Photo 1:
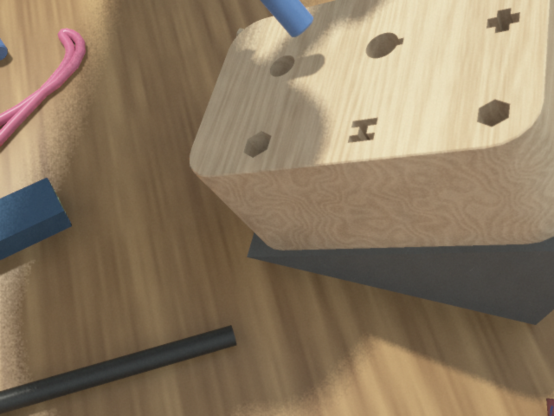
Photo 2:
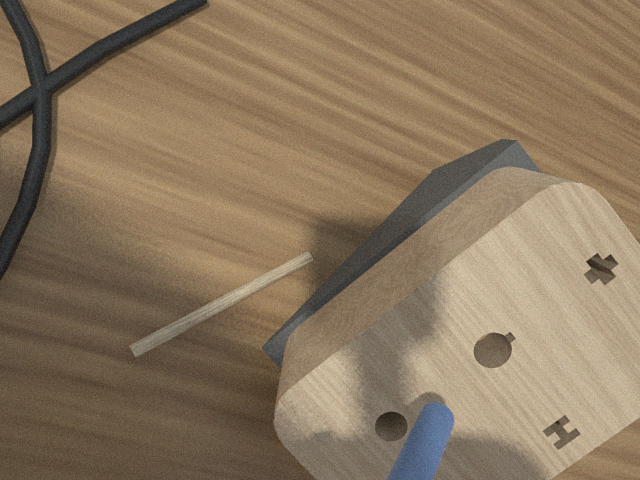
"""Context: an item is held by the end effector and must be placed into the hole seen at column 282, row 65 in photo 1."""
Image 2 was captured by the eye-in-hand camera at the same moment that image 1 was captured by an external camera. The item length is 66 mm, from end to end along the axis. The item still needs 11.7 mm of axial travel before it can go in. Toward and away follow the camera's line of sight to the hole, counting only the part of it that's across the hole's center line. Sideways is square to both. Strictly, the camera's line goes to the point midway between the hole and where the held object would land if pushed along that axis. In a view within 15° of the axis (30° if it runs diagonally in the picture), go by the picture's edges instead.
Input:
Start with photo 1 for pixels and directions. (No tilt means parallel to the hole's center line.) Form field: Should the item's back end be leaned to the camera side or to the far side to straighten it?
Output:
The back end should be leaned 23° to the camera side.
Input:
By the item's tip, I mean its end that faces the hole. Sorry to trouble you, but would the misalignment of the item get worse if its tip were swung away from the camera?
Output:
No
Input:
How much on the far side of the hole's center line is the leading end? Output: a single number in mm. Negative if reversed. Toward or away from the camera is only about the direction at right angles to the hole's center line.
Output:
-7.4
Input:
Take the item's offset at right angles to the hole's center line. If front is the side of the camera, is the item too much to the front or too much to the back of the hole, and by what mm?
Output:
Too much to the front, 7.4 mm.
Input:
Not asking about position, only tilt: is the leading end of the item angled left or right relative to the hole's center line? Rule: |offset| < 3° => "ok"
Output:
Right
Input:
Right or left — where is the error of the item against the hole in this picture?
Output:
Right
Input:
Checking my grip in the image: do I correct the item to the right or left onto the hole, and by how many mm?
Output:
Left, 11.7 mm
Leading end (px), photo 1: [303, 28]
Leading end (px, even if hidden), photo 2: [437, 416]
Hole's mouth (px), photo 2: [391, 426]
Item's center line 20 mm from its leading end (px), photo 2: [417, 462]
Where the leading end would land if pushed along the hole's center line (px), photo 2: [429, 394]
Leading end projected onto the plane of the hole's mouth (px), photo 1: [320, 56]
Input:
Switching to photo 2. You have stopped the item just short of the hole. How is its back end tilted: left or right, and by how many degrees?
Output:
Left, 23°
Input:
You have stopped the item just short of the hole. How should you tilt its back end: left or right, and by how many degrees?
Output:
Right, 23°
